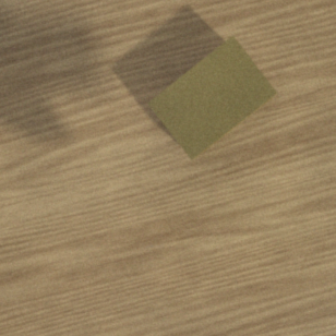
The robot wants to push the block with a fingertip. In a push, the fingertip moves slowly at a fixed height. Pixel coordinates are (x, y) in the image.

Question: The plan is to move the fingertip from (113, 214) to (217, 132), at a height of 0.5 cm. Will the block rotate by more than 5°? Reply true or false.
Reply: true
